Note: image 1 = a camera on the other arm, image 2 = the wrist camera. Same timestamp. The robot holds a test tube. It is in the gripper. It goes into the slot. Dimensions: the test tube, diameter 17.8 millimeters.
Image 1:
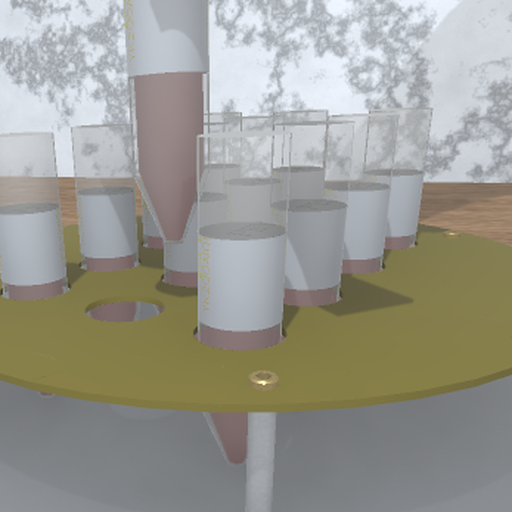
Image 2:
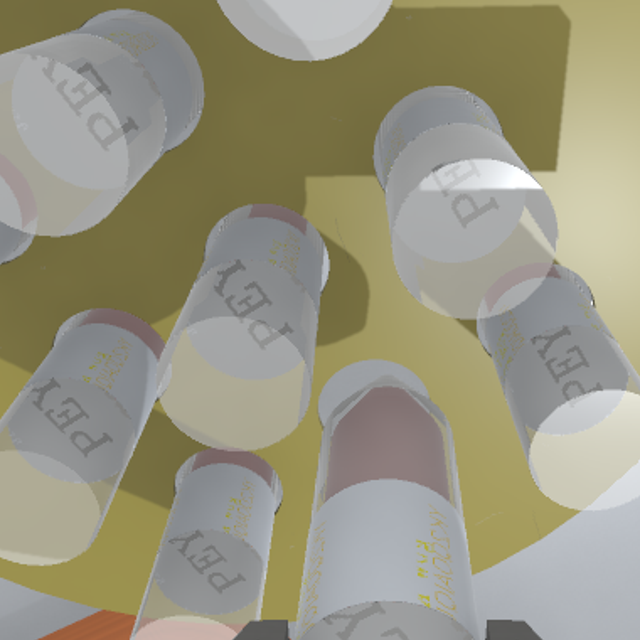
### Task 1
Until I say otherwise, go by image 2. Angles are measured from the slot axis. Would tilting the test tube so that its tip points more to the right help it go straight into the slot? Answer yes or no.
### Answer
no
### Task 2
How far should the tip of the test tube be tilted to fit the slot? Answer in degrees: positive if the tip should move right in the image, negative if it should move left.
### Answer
-2°
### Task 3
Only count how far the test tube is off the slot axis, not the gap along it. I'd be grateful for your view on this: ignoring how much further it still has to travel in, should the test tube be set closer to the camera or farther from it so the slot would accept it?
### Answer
farther
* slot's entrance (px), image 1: (124, 308)
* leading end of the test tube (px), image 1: (174, 242)
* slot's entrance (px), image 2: (374, 410)
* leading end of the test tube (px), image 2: (387, 387)
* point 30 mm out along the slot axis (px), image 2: (379, 515)
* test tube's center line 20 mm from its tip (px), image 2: (387, 461)
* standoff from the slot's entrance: 15 mm
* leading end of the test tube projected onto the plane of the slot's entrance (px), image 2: (384, 344)
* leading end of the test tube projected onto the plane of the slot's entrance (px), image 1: (175, 302)
